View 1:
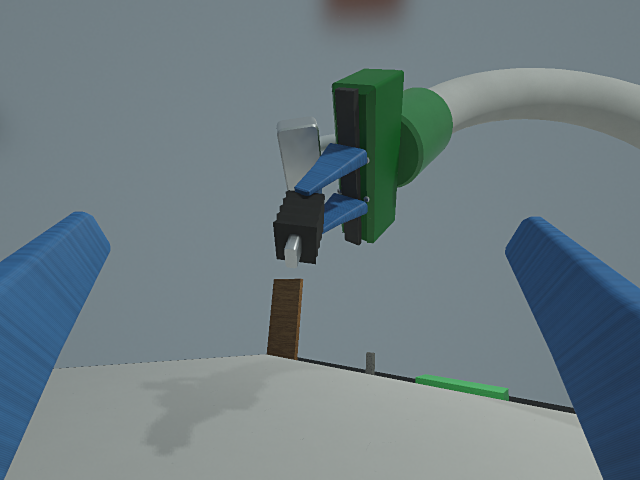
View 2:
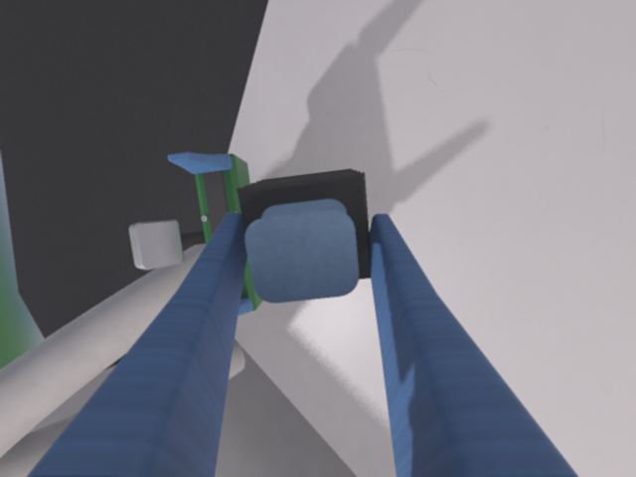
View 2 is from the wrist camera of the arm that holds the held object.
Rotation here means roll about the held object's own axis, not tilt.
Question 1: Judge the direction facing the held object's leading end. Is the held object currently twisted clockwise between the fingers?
yes
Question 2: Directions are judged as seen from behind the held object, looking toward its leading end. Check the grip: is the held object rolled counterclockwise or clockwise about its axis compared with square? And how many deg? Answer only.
counterclockwise, 8°
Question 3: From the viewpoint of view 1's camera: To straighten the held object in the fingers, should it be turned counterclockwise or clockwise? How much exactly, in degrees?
counterclockwise, 8°
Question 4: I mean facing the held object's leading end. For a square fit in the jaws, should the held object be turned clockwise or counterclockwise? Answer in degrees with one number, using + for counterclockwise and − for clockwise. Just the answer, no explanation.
8
